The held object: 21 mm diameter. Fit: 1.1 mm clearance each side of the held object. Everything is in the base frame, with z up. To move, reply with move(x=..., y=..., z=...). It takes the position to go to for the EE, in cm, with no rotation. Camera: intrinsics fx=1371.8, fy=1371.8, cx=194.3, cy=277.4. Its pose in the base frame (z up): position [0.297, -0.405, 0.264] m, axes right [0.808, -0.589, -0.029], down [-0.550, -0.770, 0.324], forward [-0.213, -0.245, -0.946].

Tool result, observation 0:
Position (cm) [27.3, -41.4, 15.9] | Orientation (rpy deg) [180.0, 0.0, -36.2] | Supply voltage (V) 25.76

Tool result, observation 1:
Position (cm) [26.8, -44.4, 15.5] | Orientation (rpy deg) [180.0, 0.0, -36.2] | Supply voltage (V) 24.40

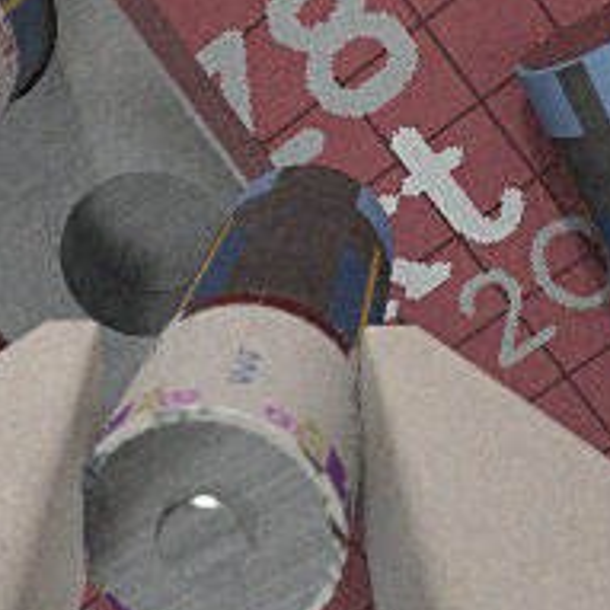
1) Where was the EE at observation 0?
[27.3, -41.4, 15.9]
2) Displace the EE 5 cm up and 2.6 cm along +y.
move(x=26.8, y=-41.8, z=20.5)
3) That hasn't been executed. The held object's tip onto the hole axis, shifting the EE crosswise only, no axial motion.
move(x=24.8, y=-43.6, z=15.5)
